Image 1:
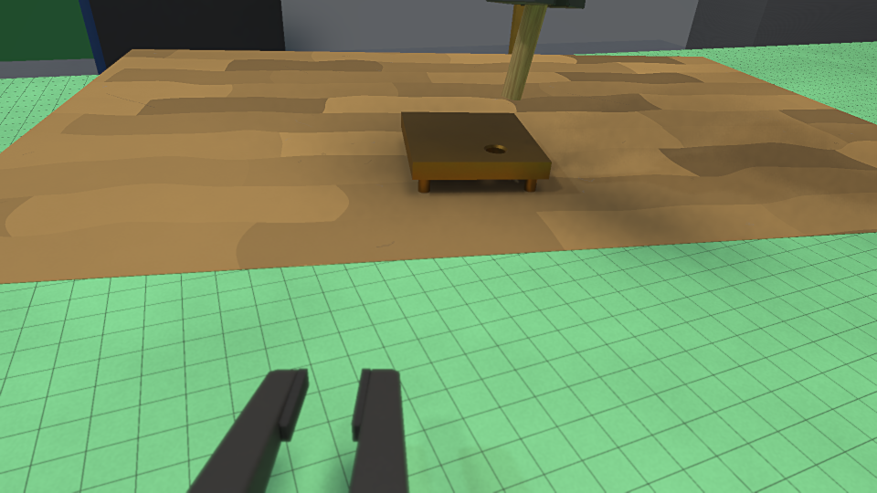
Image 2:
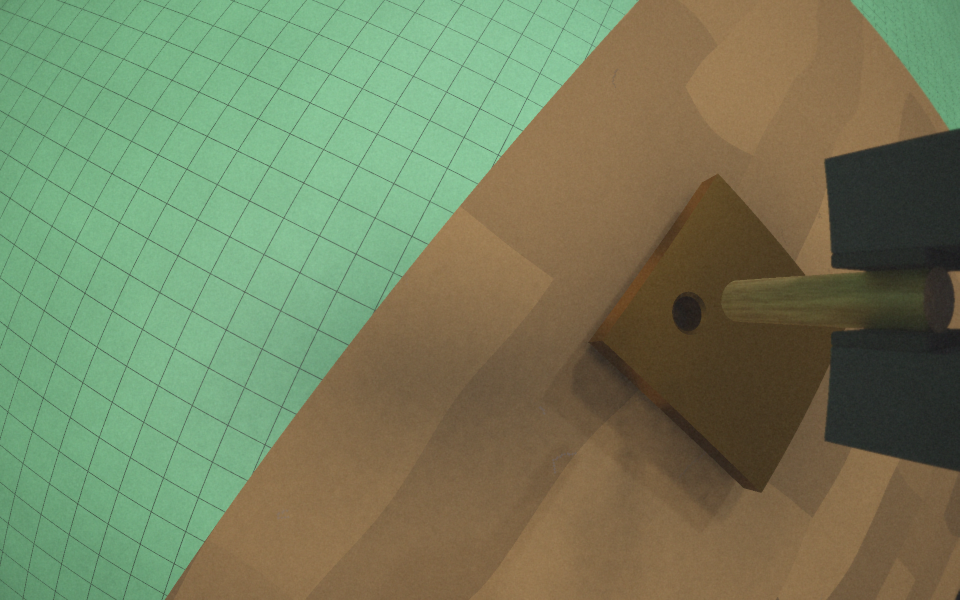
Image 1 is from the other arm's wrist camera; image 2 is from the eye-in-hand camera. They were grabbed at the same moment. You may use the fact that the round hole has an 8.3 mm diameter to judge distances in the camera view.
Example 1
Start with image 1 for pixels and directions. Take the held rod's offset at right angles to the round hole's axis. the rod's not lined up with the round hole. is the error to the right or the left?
to the right
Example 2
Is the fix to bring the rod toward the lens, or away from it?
Away from the lens, 2.4 mm.
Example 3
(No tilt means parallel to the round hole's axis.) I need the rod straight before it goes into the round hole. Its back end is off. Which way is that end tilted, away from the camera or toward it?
Away from the camera.
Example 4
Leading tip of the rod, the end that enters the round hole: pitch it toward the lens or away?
Away
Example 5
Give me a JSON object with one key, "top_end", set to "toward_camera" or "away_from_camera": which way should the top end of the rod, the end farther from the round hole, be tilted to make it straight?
{"top_end": "toward_camera"}
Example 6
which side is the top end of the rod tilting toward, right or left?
right
